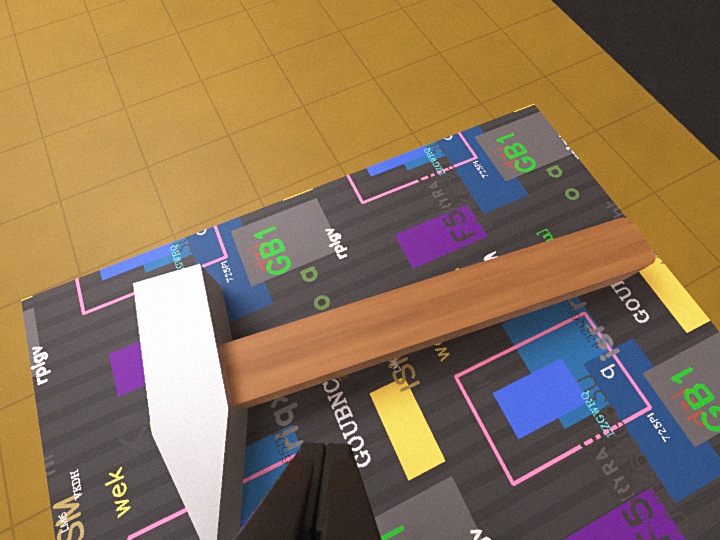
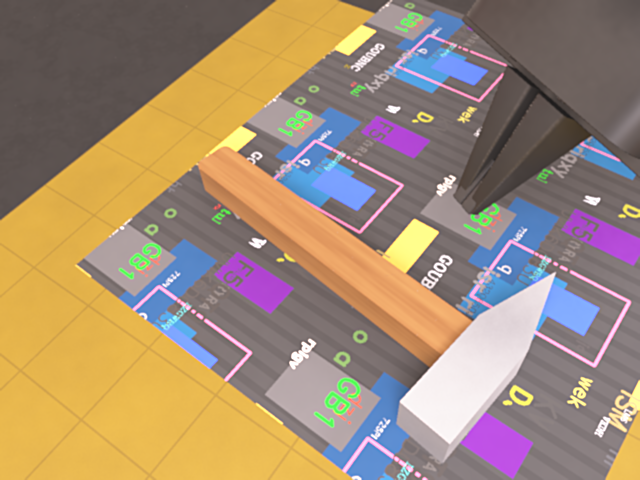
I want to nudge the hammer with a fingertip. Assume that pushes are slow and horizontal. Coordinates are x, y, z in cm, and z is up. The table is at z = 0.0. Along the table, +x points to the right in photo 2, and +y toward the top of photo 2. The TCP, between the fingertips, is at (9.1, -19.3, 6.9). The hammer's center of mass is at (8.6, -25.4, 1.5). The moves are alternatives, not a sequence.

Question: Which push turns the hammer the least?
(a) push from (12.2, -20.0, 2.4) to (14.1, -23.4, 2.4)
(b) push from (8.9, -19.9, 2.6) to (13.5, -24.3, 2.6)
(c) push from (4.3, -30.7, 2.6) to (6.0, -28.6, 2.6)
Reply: (c)

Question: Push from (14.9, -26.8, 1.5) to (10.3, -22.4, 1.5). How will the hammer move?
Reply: It slides, and turns counterclockwise by about 30° (seen from above).

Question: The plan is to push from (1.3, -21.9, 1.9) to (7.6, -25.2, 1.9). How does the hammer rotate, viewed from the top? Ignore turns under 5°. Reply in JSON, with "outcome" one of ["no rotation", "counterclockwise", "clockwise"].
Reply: {"outcome": "clockwise"}

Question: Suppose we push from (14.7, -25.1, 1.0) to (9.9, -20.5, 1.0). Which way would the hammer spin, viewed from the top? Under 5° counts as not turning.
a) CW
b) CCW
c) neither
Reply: b

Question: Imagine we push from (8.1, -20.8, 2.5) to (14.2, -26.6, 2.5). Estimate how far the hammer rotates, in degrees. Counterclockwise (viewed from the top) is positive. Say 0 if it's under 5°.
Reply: -41

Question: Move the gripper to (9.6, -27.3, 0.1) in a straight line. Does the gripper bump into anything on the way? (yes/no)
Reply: yes

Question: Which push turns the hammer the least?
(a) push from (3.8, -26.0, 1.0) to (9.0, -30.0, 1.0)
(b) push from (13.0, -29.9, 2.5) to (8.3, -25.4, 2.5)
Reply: (b)

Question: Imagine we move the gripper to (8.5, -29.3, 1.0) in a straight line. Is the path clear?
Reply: No
